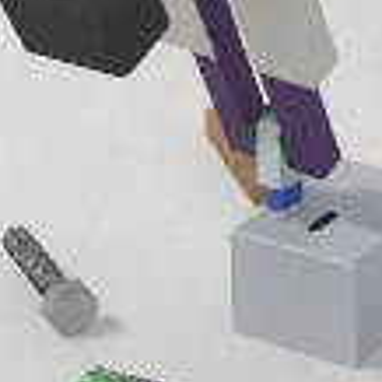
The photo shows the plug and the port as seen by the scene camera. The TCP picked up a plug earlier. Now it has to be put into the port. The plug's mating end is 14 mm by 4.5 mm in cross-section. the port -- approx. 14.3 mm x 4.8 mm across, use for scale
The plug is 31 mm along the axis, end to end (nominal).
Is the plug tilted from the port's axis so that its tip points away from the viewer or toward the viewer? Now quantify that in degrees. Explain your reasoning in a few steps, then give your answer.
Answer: If it were straight, the plug would be seen about 62° from end-on
It's seen about 68° from end-on
Its rear end leans 68 - 62 = 6° away from the viewer, so its tip points toward the viewer
Answer: 6° toward
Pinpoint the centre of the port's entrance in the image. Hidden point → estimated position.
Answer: [323, 221]
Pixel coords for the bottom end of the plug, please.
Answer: [287, 204]
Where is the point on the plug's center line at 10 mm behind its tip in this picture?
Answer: [287, 175]
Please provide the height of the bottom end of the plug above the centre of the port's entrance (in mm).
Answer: 2.6
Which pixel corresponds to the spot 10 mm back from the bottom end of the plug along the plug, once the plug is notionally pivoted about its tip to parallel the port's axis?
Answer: [287, 176]
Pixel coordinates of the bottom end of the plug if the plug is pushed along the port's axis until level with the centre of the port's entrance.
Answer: [288, 212]
